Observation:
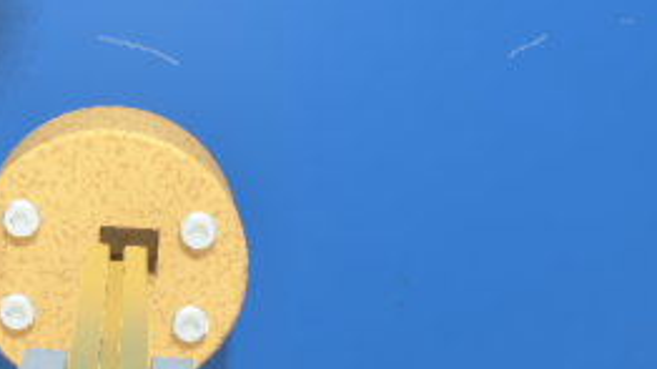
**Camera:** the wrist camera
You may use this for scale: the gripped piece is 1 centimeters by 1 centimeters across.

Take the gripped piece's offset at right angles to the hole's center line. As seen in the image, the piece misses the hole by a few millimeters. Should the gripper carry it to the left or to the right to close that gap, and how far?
To the right, 2.0 mm

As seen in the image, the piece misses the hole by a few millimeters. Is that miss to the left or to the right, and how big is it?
To the left, 2.0 mm
